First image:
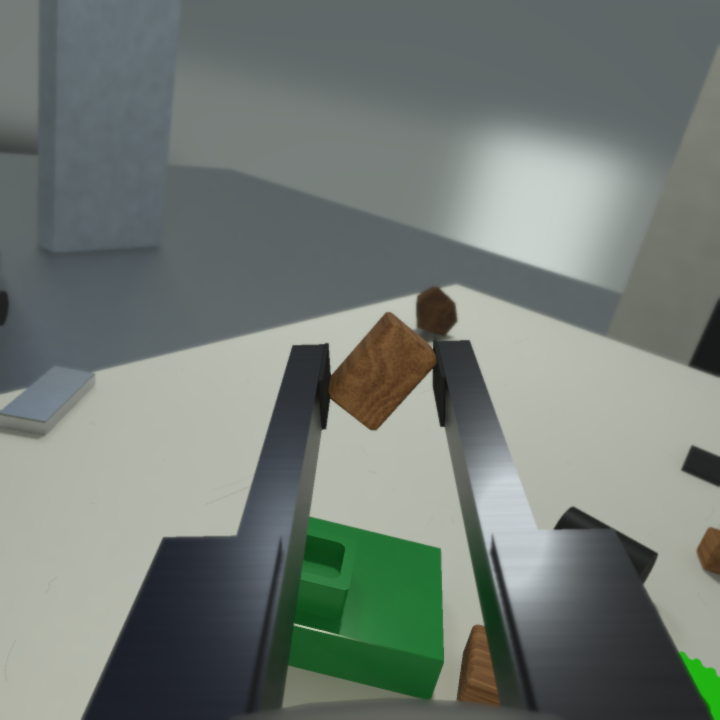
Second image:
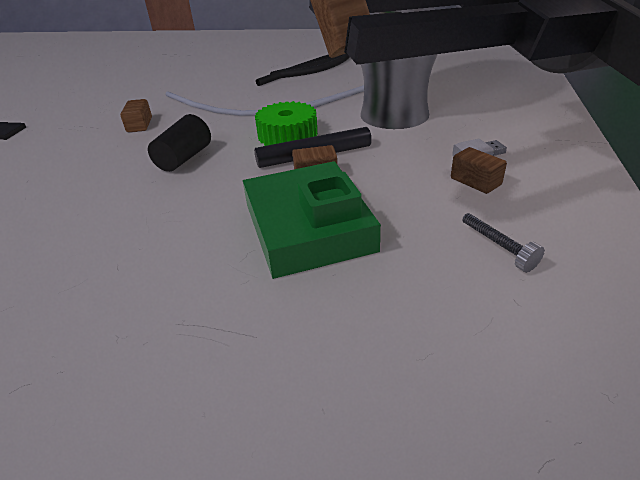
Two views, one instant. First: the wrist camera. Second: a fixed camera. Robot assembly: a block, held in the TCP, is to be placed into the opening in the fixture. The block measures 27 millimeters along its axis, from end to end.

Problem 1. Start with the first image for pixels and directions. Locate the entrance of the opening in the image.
[316, 555]
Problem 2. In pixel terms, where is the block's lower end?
[350, 405]
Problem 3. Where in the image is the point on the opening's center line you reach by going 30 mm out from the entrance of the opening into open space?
[332, 482]
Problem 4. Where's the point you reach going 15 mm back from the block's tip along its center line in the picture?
[385, 366]
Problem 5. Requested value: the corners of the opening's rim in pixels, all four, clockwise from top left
[295, 531], [346, 544], [338, 580], [283, 566]
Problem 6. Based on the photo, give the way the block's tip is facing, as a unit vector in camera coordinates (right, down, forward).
[-0.65, 0.74, 0.19]
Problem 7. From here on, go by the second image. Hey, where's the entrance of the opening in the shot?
[328, 188]
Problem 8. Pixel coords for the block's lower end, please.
[353, 48]
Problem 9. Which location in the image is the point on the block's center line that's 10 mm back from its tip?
[345, 24]
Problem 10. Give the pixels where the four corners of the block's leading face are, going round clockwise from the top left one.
[330, 58], [342, 48], [376, 37], [362, 47]
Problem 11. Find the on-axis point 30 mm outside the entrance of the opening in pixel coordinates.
[325, 132]
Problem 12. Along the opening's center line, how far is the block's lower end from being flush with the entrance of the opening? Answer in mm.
65.2 mm
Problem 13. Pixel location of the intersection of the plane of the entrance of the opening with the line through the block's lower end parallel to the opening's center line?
[354, 182]
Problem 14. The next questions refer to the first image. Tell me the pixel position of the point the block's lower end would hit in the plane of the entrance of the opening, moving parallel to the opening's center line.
[309, 583]
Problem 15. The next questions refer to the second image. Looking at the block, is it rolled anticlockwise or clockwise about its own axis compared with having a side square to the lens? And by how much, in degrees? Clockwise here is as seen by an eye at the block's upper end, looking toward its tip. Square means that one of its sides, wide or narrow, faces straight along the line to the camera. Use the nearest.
25° anticlockwise
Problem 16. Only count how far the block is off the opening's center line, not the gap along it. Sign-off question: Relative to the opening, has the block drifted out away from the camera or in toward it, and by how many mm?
Out away from the camera, 4.8 mm
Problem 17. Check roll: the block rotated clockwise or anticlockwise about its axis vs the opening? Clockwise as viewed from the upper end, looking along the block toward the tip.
Anticlockwise
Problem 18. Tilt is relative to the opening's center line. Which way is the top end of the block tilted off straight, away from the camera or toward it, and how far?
Away from the camera, 24 degrees
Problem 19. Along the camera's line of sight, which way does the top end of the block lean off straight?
Away from the camera
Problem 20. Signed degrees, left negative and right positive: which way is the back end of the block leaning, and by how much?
-18°
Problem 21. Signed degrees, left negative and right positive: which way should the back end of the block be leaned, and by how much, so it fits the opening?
+18°
